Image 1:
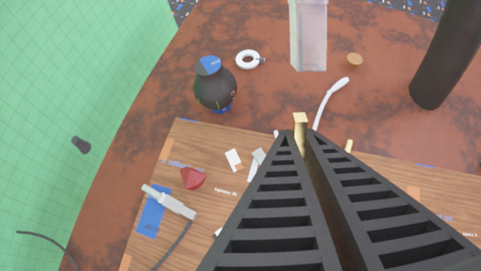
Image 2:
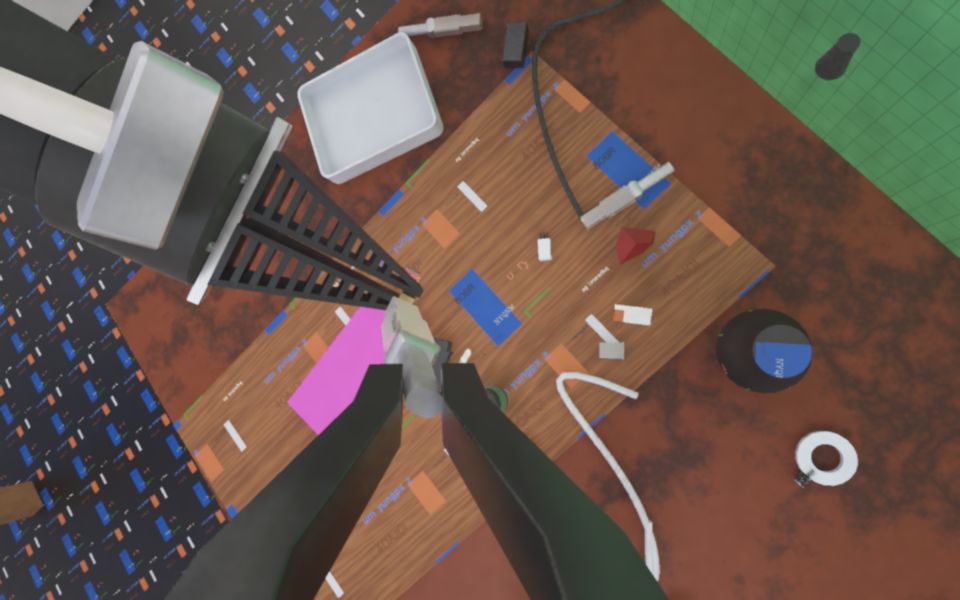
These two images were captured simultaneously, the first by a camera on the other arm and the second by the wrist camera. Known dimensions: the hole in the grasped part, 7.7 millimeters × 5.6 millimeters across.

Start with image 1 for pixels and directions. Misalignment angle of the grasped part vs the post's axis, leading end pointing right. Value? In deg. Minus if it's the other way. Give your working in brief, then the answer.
Leading end at (307, 67)
20 mm back along its center line: (307, 12)
If it were straight, that would be at (309, 13)
The difference has a component of 1.9 px left
At about 2.91 px/mm, that's 1.9 / 2.91 = 0.7 mm
Its rear end leans asin(0.7 / 20) = 2° that way, so its leading end points right
Answer: 2
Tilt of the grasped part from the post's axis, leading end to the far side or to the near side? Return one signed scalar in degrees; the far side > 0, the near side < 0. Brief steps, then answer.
If it were straight, the grasped part would be seen about 70° from end-on
It's seen about 76° from end-on
Its rear end leans 76 - 70 = 6° to the far side, so its leading end points to the near side
Answer: -6
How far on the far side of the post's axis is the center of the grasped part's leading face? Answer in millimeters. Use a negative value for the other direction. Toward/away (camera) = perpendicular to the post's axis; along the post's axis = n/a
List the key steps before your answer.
Leading end at (307, 67), post at (300, 117)
Gap along the axis ≈ 21.8 mm
Pushed straight on, it lands at (304, 118)
Its miss has a component of 0.8 px to the near side
Scale that way ≈ 1.28 px/mm
Offset = 0.8 / 1.28 = 0.6 mm
Answer: -0.6
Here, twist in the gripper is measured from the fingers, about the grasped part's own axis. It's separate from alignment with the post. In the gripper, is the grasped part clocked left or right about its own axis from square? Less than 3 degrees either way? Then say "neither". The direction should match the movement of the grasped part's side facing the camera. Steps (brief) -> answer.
Across its leading end, its midline runs from (293, 67) to (321, 67)
Square in the fingers, that would run from (296, 69) to (318, 65)
So it's rolled about 26° left
Answer: left
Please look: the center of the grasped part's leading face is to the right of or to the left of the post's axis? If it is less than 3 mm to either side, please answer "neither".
neither
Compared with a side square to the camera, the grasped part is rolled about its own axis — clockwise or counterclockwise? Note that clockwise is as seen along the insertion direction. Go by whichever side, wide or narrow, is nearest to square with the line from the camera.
counterclockwise
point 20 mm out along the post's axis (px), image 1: (302, 71)
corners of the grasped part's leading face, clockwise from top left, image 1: (290, 64), (316, 63), (326, 71), (297, 72)
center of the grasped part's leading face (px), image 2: (400, 311)
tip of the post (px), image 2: (406, 300)
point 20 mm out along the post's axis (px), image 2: (404, 308)
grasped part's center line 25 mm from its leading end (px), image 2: (404, 327)
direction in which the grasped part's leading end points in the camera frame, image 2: [-0.22, -0.24, 0.94]
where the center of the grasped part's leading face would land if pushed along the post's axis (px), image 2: (402, 302)
